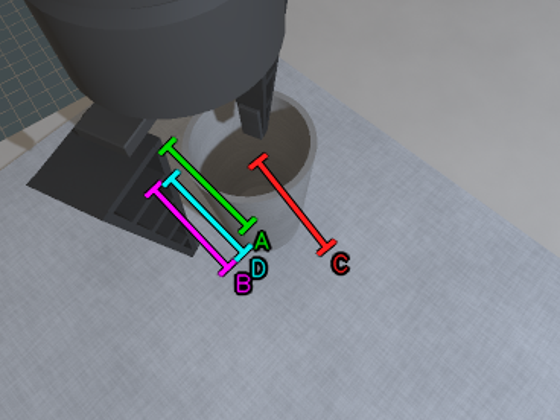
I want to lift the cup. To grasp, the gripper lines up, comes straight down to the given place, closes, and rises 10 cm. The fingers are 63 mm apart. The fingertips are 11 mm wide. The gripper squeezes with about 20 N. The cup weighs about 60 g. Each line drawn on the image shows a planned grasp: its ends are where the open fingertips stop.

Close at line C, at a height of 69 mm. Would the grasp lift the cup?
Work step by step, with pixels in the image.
Open fingertips: (258, 161) and (326, 247)
Way in: clear.
The fingers overlap it by 26 mm from their tips.
Width at the pads: 7 mm
Once gripped, the pads press on it about 5° from head-on.
Weight: about 60 g
Center of mass: (257, 185), 32 mm horizontally from the middle of where it's gripped
The pads can hold that.
Answer: Yes.
